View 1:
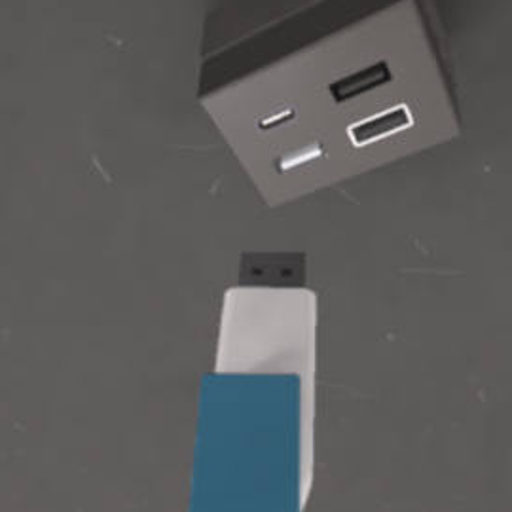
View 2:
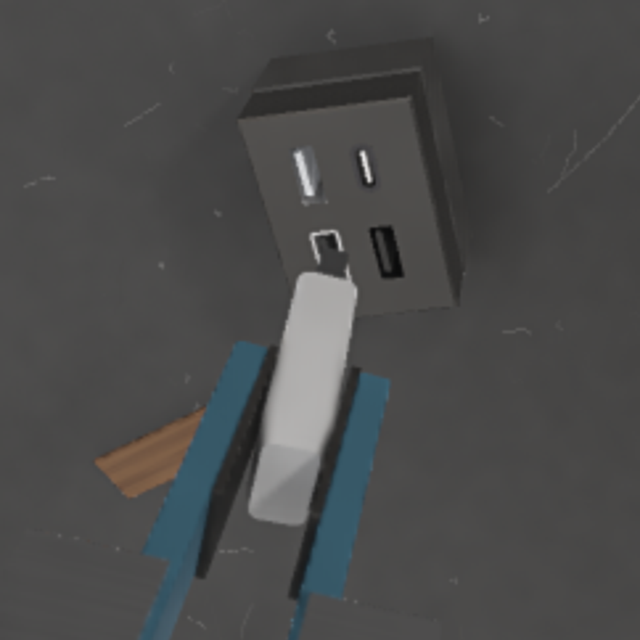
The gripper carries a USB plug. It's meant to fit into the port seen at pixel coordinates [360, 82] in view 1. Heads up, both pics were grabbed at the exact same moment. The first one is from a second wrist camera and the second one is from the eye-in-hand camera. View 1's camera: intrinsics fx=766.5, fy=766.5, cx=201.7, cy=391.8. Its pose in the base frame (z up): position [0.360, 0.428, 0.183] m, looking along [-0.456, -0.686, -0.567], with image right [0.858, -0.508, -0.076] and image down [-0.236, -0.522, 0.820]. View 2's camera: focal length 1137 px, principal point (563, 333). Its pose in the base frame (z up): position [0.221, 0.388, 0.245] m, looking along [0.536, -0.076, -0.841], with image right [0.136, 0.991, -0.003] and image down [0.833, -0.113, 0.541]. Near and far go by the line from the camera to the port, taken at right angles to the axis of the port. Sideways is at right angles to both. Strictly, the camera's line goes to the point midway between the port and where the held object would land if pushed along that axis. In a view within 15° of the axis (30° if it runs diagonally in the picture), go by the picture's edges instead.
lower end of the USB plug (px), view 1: (273, 260)
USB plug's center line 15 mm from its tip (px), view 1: (269, 317)
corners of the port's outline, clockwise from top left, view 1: (327, 85), (384, 59), (393, 79), (336, 104)
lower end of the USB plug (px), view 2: (328, 279)
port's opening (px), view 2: (386, 252)
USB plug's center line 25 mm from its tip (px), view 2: (310, 361)
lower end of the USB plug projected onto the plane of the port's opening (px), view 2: (366, 170)
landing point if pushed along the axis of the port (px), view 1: (278, 118)

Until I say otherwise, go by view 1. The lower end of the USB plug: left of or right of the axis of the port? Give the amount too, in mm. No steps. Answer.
17.6 mm left

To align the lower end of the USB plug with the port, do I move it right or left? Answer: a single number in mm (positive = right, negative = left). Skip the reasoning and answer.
17.6

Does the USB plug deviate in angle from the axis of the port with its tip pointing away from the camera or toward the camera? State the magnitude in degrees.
3.8° away

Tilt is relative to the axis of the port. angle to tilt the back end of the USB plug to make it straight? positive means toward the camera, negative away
-3.8°

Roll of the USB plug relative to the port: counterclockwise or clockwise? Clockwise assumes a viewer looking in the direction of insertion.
clockwise

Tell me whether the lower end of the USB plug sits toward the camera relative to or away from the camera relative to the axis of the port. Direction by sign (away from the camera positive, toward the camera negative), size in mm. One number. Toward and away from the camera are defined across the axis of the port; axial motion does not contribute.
7.2

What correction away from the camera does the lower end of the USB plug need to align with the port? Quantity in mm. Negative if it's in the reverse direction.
-7.2

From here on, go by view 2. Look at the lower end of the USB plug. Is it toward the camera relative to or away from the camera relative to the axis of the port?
toward

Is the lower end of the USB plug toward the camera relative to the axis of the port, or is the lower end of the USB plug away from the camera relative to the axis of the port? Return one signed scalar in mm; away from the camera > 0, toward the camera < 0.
-16.9

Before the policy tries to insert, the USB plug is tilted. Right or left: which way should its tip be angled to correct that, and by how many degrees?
Right, 3.7 degrees
